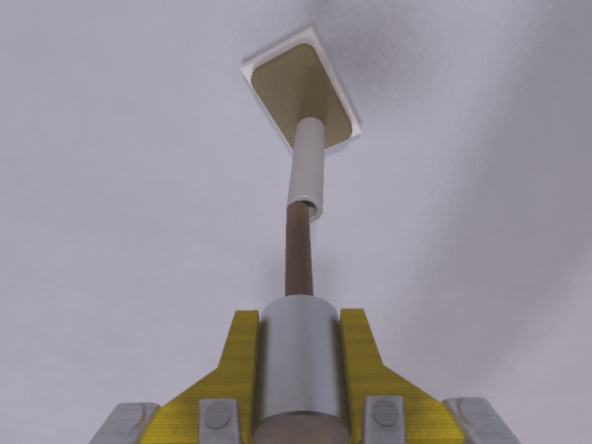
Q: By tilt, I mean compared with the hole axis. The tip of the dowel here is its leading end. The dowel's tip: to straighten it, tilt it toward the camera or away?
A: Toward, by 5°.

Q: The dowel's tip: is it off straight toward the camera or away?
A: Away, by 5°.

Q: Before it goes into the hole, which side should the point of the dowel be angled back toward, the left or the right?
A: It should be angled back toward the right.

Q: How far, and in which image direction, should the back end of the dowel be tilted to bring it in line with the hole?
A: 4° to the left

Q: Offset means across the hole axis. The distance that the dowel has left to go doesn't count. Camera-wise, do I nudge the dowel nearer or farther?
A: farther

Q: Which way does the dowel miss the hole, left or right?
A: left
